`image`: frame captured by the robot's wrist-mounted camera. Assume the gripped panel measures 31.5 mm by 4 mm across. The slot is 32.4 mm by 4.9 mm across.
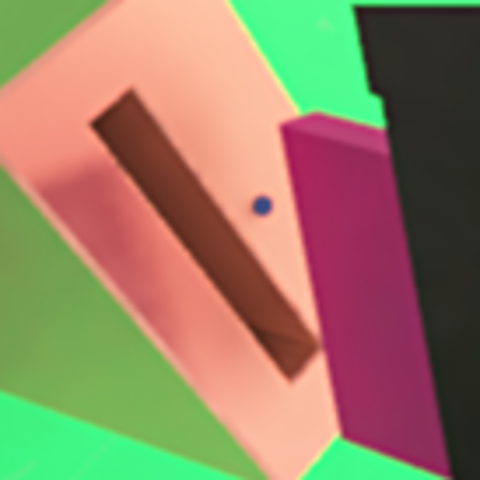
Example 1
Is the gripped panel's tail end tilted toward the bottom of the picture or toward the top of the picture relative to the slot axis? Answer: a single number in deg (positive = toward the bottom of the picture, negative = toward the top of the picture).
2

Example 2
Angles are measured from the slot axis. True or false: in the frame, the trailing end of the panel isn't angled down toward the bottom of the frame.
False

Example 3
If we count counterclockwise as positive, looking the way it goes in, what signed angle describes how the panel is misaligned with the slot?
-22°

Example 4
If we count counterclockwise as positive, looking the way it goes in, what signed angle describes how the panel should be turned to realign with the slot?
22°

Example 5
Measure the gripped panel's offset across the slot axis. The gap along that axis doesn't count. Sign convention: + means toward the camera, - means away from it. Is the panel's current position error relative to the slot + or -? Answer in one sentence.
The error is -.

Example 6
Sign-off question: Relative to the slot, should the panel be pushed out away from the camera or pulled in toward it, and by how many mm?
In toward the camera, 6 mm
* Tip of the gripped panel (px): (327, 281)
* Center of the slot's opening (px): (218, 247)
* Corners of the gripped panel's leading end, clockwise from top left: (275, 123), (313, 109), (371, 420), (339, 439)
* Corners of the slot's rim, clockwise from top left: (89, 125), (134, 86), (324, 347), (291, 384)
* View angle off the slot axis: 40°
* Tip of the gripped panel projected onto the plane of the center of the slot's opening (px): (270, 266)
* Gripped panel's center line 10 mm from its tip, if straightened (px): (409, 304)
